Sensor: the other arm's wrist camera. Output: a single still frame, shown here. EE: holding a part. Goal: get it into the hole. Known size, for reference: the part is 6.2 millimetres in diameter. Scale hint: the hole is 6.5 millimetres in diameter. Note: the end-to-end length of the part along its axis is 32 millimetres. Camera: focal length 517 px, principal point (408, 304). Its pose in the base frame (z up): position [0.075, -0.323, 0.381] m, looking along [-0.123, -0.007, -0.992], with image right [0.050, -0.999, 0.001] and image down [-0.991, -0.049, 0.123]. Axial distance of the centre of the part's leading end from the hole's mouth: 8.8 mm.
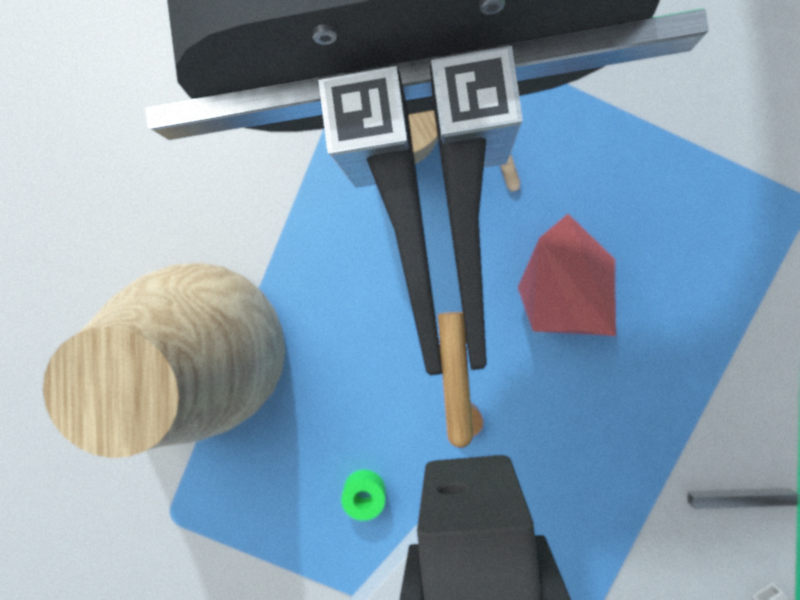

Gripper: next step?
Swing the part's back end 3° farther from the camera, pivoting on its tip. Shift the part 3.1 mm left and 2.3 mm closer to the camera. Then push it straight in.
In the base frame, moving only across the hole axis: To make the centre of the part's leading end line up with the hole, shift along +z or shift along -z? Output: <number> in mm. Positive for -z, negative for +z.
-2.1
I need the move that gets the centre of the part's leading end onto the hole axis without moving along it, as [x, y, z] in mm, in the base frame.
[-0.3, 3.2, 2.1]
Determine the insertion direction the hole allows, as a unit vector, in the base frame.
[-0.98, -0.16, 0.10]
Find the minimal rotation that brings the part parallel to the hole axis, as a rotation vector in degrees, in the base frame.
[0, 3, 2]
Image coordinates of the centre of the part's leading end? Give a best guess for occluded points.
(461, 446)
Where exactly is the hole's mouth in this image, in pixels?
(452, 488)
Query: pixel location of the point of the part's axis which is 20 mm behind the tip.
(454, 364)
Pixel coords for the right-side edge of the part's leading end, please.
(467, 446)
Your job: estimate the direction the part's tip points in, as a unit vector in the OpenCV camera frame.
[0.08, 0.99, 0.08]
